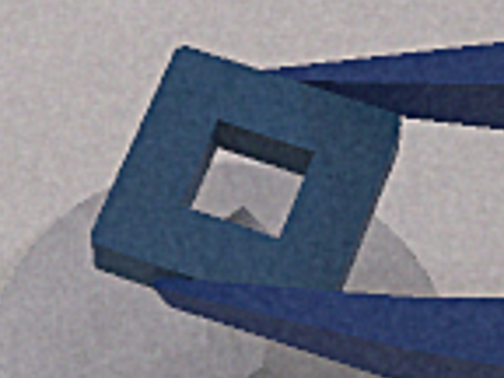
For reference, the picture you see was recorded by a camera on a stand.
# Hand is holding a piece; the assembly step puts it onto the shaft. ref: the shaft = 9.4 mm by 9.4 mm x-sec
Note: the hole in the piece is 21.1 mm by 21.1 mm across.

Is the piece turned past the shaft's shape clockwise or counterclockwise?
counterclockwise
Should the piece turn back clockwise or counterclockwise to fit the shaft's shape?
clockwise
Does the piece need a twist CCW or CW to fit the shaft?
It needs a 29° twist CW.
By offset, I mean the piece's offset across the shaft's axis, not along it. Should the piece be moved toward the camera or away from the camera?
toward the camera
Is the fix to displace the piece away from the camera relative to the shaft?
No
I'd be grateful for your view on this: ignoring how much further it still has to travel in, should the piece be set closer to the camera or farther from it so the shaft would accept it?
closer
